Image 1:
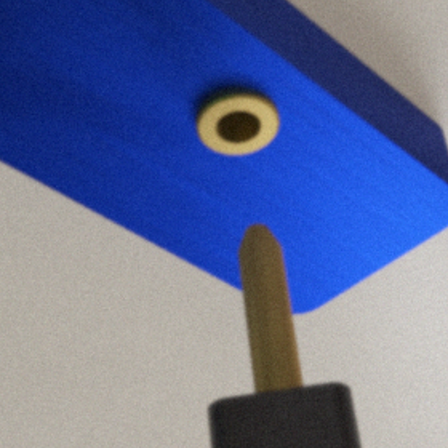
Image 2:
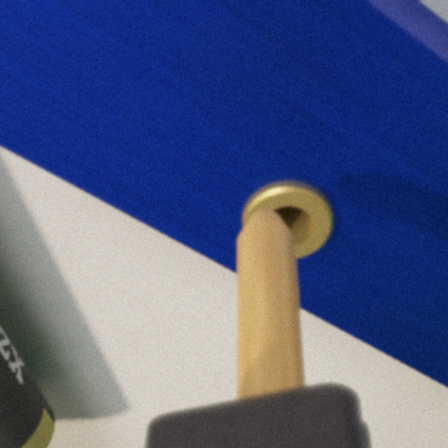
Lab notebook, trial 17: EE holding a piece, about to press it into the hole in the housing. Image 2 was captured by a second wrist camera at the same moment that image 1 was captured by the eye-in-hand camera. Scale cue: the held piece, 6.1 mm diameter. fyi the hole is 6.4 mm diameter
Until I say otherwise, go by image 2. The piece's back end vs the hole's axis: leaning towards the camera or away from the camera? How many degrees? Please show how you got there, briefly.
If it were straight, the piece would be seen about 37° from end-on
It's seen about 39° from end-on
Its back end leans 39 - 37 = 2° away from the camera, so its tip points towards the camera
Final answer: Away, 2 degrees
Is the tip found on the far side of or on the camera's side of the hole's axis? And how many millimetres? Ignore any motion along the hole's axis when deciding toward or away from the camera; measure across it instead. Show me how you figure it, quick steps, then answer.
Image 2: tip at (265, 222), hole at (288, 226)
Image 1: tip at (257, 231), hole at (238, 127)
Let g be the gap along the axis, d the offset away from image 2's camera, and s the offset to the right in image 2
s ≈ -2.6 mm
In image 2 it looks -0.6 mm out along the axis: 0.61 g + 0.79 d + 0.02 s = -0.6
In image 1 it looks 14.4 mm out along the axis: 0.7 g - 0.69 d - 0.15 s = 14.4
Solving: g = 11.0 mm, d = -9.2 mm
Final answer: Camera's side, 9.2 mm
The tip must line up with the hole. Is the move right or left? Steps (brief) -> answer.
Tip at (265, 222), hole at (288, 226)
Gap along the axis ≈ 10.9 mm
Pushed straight in, it lands at (264, 166)
Its miss has a component of 21.5 px left
Scale that way ≈ 8.18 px/mm
Offset = 21.5 / 8.18 = 2.6 mm
Final answer: Right
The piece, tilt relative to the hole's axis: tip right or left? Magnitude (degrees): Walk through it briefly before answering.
Tip at (265, 222)
20 mm back along its center line: (270, 361)
If it were straight, that would be at (268, 355)
The difference has a component of 1.6 px right
At about 11.03 px/mm, that's 1.6 / 11.03 = 0.1 mm
Its back end leans asin(0.1 / 20) = 0° that way
Final answer: 0 degrees
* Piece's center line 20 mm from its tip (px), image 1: (273, 349)
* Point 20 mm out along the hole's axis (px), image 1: (253, 239)
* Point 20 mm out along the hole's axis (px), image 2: (294, 339)
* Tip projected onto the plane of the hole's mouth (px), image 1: (249, 173)
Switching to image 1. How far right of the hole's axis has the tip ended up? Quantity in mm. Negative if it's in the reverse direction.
0.6
